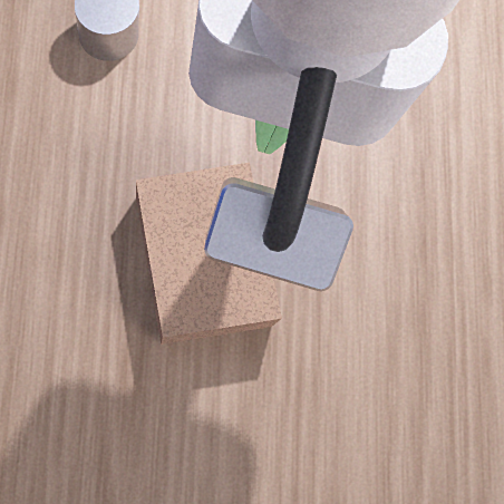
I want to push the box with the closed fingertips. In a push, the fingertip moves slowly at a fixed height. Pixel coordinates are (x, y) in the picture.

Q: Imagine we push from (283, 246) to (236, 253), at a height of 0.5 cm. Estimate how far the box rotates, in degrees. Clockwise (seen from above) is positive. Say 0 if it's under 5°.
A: 0

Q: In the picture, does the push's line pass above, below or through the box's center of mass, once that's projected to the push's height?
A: Through it

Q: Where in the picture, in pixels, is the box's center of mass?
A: (204, 254)
